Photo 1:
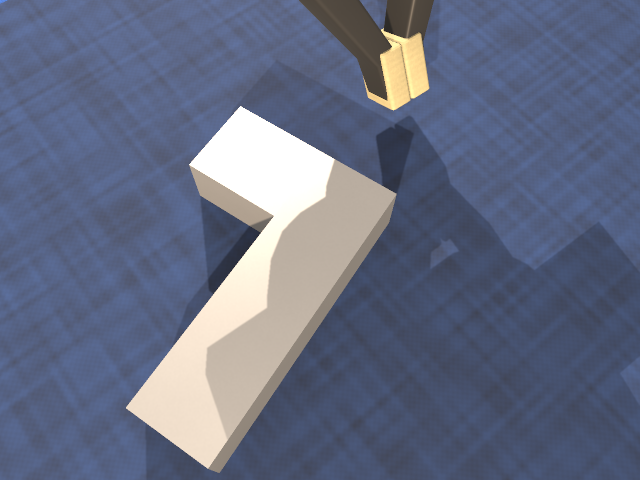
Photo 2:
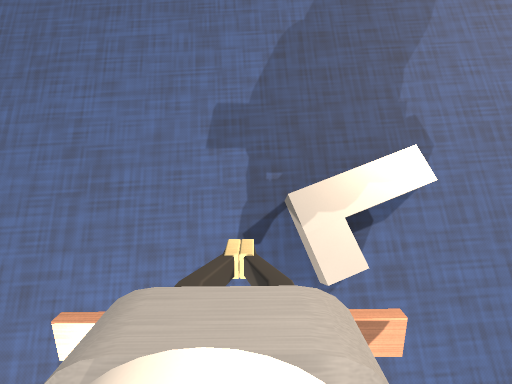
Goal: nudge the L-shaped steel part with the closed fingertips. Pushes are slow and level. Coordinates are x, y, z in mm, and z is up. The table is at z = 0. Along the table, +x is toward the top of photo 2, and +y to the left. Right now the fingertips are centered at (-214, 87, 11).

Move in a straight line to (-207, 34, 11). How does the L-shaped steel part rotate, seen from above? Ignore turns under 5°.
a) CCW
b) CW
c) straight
a

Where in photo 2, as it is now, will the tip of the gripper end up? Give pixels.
(320, 239)

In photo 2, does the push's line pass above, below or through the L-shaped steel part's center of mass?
Below it
